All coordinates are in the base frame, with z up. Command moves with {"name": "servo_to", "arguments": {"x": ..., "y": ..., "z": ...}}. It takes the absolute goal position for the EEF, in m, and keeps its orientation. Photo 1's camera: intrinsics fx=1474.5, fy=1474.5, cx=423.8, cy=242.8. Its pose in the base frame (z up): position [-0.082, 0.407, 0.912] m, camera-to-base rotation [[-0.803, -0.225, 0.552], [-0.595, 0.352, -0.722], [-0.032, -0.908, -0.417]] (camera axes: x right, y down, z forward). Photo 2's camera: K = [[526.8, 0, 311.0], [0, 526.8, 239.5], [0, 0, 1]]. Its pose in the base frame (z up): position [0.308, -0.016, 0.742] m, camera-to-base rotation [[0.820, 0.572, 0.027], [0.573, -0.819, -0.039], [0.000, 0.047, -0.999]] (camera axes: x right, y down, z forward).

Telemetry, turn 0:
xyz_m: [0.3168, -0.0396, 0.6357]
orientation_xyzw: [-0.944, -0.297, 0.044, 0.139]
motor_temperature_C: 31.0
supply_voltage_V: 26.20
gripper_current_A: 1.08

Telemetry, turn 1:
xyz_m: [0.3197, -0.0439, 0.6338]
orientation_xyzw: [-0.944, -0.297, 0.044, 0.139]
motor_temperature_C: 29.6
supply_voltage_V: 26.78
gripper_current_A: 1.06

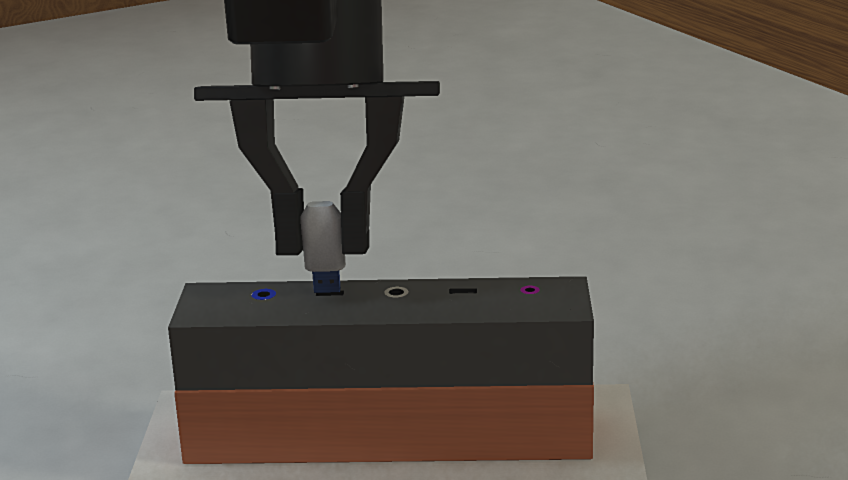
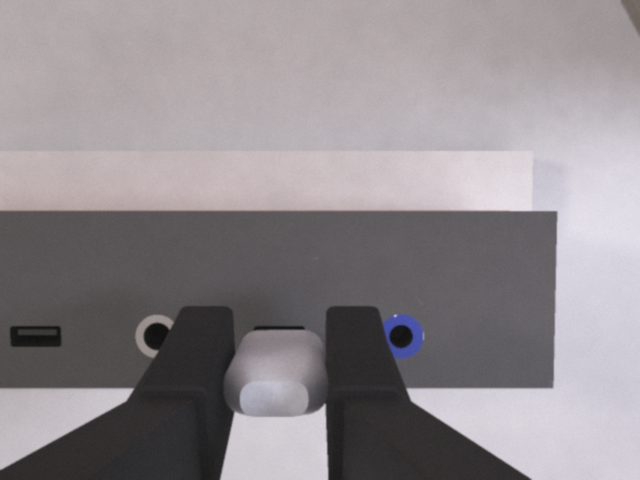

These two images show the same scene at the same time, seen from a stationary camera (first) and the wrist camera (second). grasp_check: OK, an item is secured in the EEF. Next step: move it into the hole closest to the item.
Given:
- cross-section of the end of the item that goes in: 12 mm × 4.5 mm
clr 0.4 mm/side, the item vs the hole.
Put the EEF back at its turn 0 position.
{"name": "servo_to", "arguments": {"x": 0.3168, "y": -0.0396, "z": 0.6357}}
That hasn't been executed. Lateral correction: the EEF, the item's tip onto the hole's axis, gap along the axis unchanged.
{"name": "servo_to", "arguments": {"x": 0.3186, "y": -0.0442, "z": 0.6338}}
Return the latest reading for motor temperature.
29.6 C
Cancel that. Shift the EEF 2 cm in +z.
{"name": "servo_to", "arguments": {"x": 0.3197, "y": -0.0439, "z": 0.6538}}
